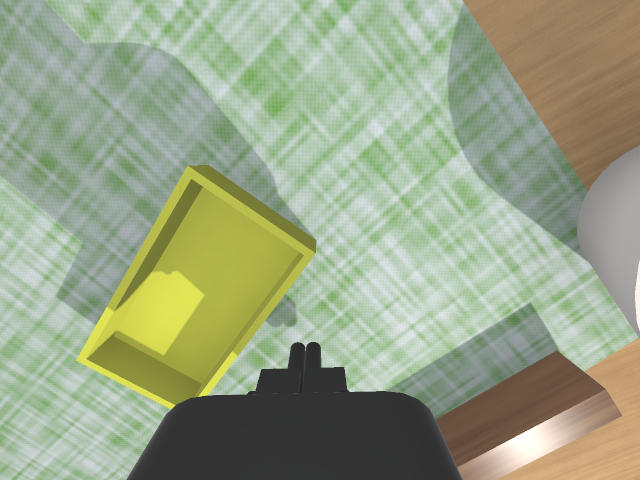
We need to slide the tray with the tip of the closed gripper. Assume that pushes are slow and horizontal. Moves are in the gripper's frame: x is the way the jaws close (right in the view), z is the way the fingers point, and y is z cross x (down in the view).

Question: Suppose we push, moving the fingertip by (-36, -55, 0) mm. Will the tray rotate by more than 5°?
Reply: Yes
